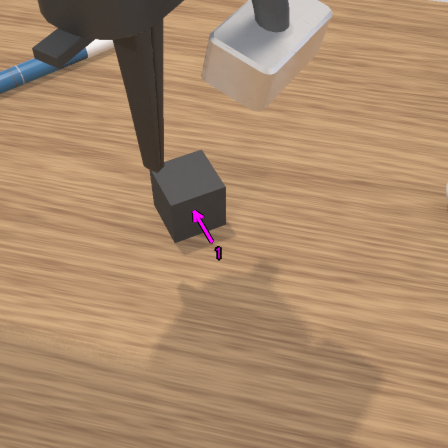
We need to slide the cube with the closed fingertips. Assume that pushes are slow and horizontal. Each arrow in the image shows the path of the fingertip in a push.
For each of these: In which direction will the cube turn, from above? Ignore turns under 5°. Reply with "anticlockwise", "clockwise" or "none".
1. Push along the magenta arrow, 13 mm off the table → none
